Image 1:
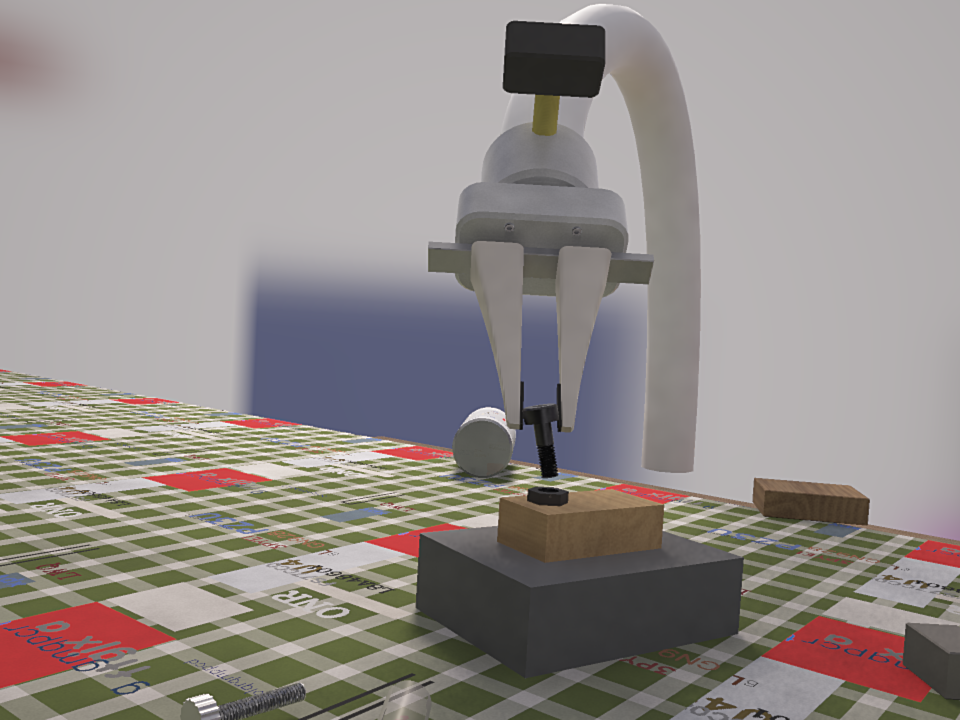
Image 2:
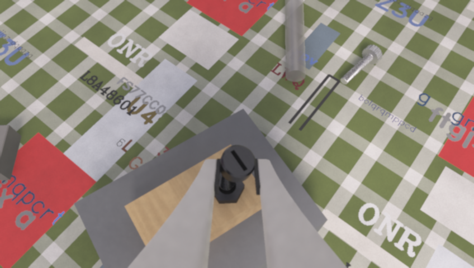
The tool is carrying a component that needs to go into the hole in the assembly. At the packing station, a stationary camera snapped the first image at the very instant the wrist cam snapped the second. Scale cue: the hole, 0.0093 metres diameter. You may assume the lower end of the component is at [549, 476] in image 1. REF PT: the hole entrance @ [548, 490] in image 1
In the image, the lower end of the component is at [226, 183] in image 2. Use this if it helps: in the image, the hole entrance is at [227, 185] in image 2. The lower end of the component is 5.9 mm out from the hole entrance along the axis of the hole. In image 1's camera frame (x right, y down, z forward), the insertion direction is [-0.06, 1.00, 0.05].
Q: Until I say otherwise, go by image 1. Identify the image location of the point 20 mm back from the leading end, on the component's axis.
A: [543, 431]
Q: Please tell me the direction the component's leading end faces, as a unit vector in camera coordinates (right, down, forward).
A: [0.15, 0.99, 0.03]
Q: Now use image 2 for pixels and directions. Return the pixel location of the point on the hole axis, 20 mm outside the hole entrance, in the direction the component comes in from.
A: [226, 171]
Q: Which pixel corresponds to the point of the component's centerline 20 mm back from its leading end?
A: [233, 169]
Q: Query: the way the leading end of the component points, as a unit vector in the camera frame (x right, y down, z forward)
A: [-0.20, 0.42, 0.88]
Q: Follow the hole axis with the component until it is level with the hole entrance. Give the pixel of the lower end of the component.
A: [226, 186]
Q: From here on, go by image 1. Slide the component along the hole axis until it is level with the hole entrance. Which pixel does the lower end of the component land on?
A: [549, 490]
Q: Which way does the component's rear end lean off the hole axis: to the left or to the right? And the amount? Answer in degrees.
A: Left, 12°
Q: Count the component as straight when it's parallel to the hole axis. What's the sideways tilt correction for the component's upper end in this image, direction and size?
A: Right, 12°
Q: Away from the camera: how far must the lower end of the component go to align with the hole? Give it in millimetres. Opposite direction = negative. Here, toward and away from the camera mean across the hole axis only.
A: -0.7
